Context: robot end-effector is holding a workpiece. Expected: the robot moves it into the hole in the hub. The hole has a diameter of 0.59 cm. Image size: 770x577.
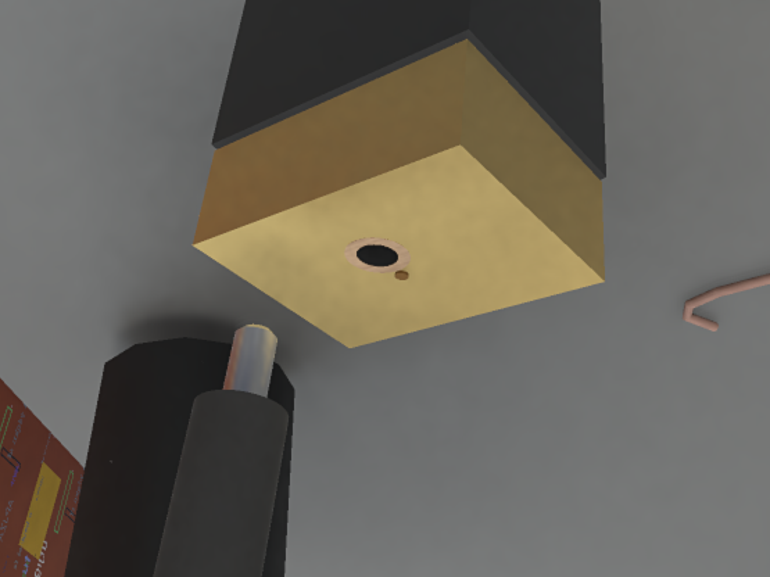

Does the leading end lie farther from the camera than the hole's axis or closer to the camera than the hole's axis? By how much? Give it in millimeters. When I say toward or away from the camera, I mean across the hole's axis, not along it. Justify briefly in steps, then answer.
Leading end at (257, 331), hole at (377, 255)
Gap along the axis ≈ 15.9 mm
Pushed straight in, it lands at (276, 227)
Its miss has a component of 12.8 px closer to the camera
Scale that way ≈ 3.8 px/mm
Offset = 12.8 / 3.8 = 3.4 mm
Answer: 3.4 mm closer
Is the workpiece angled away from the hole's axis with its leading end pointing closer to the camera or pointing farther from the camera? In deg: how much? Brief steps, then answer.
If it were straight, the workpiece would be seen about 64° from end-on
It's seen about 63° from end-on
Its back end leans 64 - 63 = 1° closer to the camera, so its leading end points farther from the camera
Answer: 1° farther
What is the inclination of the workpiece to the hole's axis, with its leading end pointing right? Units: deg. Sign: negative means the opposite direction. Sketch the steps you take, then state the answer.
Leading end at (257, 331)
30 mm back along its center line: (209, 569)
If it were straight, that would be at (213, 571)
The difference has a component of 4.3 px left
At about 8.98 px/mm, that's 4.3 / 8.98 = 0.5 mm
Its back end leans asin(0.5 / 30) = 1° that way, so its leading end points right
Answer: 1
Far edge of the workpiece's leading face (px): (257, 338)
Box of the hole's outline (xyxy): [356, 244, 398, 266]
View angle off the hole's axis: 59°
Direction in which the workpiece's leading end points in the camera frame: [0.12, -0.81, 0.58]
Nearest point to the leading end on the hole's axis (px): (365, 358)
